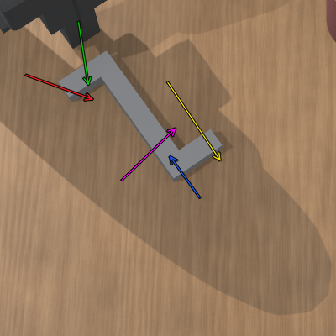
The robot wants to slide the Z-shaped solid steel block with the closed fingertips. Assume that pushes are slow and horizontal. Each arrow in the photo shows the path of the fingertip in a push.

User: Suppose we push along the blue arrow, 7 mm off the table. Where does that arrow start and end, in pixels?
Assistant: From [199, 197] to [170, 156]

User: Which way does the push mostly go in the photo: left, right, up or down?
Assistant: up

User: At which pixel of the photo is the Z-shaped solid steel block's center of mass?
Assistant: [139, 115]

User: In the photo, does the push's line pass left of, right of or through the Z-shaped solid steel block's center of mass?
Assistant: Through it

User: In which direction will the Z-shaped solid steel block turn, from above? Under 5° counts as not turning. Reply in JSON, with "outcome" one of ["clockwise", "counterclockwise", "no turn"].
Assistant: {"outcome": "no turn"}
